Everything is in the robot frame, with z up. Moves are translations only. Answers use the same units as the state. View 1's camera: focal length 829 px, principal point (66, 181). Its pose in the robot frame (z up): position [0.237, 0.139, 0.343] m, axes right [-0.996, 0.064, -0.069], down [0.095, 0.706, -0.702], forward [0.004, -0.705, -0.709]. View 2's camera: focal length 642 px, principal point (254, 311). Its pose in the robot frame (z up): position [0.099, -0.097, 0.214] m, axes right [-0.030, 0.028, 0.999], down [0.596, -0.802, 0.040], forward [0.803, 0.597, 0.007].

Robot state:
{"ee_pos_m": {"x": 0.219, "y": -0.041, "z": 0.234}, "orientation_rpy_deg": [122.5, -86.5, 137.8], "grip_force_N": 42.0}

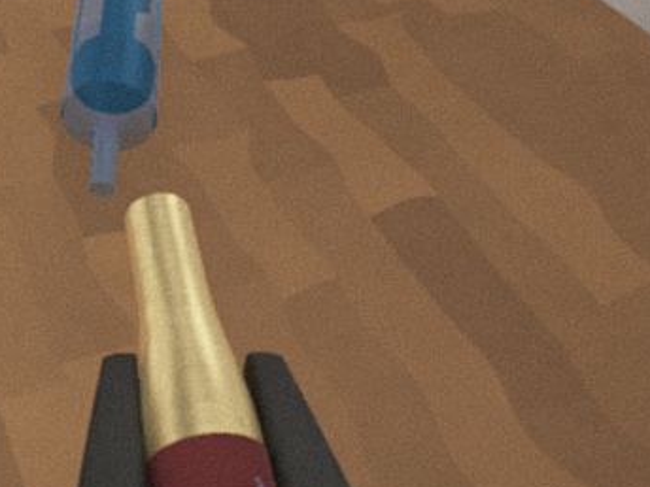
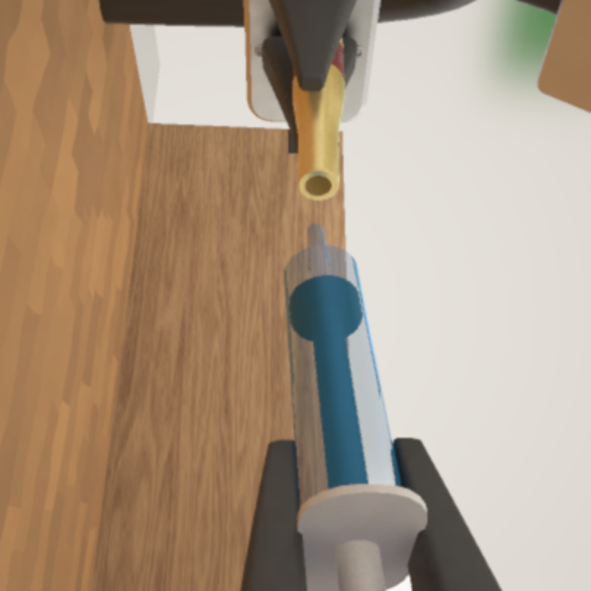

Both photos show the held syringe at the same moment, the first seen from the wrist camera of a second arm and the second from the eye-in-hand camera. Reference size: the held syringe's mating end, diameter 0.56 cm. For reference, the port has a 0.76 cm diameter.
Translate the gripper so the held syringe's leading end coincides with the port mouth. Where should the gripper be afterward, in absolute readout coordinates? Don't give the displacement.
{"x": 0.210, "y": -0.033, "z": 0.234}

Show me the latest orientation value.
[122.5, -86.5, 137.8]
